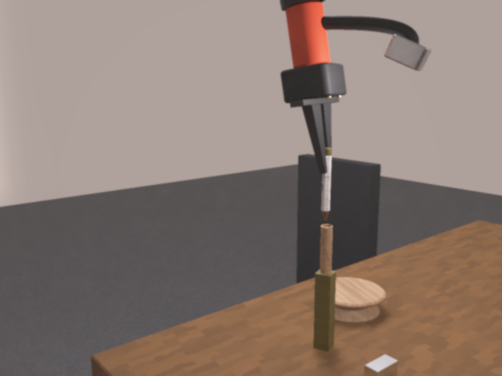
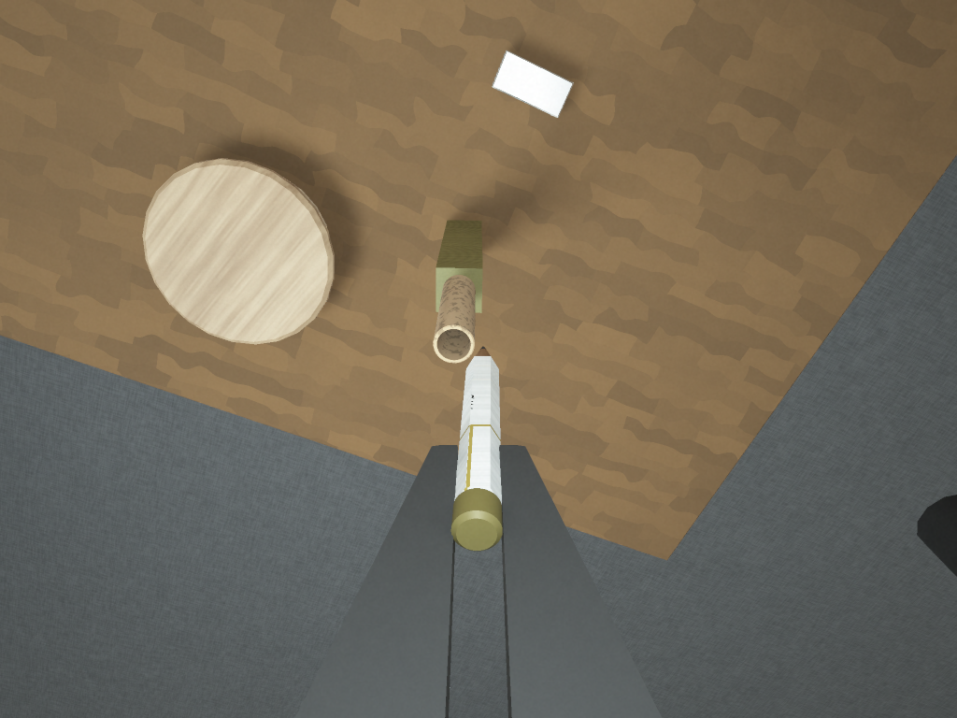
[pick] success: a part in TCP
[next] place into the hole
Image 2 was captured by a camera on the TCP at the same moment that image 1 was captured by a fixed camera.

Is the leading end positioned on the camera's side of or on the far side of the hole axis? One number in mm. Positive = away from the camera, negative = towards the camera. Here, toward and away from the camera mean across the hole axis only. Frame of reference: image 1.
-9.4
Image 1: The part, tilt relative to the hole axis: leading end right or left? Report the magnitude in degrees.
left, 0.5 degrees
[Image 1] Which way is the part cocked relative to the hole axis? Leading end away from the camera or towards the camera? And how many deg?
towards, 1.1 degrees
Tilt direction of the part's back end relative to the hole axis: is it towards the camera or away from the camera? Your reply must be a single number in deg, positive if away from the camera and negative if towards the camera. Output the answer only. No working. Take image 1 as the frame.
1.1
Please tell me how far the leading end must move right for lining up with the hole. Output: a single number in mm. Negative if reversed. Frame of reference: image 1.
2.1
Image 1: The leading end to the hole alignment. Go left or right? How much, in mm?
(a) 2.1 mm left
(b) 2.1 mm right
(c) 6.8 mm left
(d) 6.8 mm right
b
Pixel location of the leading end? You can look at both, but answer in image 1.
x=324, y=223
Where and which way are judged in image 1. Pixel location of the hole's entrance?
x=326, y=225
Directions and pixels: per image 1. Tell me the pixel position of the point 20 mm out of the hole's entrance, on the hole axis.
x=327, y=209
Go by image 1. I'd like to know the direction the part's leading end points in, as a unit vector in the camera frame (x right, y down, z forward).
[-0.01, 0.98, 0.18]
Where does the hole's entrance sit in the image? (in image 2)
x=453, y=344
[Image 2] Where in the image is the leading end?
x=483, y=347
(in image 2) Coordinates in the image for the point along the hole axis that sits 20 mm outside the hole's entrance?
x=451, y=371
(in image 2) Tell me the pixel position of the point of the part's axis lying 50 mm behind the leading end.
x=480, y=430
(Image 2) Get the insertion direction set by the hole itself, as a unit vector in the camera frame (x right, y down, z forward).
[0.00, -0.42, 0.91]
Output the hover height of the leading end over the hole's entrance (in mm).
4.9 mm
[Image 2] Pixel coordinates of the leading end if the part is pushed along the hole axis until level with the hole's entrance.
x=483, y=341
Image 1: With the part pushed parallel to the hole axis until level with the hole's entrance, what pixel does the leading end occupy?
x=324, y=228
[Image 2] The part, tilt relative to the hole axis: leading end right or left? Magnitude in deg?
right, 1.2 degrees
